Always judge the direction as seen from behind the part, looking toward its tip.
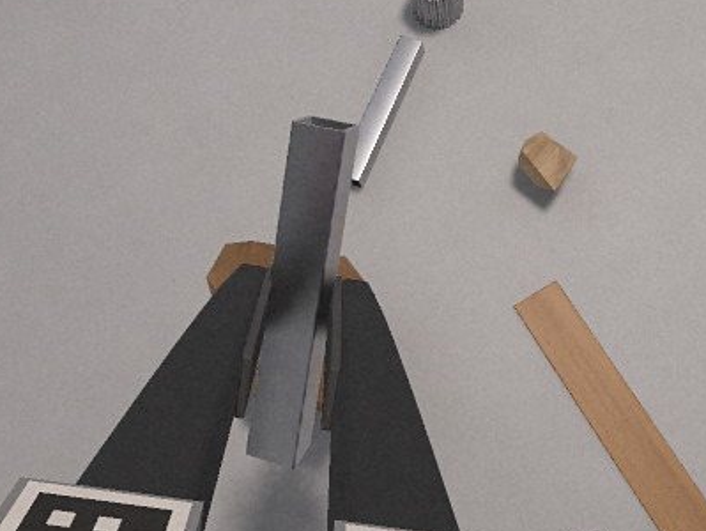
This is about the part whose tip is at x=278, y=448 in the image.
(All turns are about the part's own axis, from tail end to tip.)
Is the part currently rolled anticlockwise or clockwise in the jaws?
Clockwise
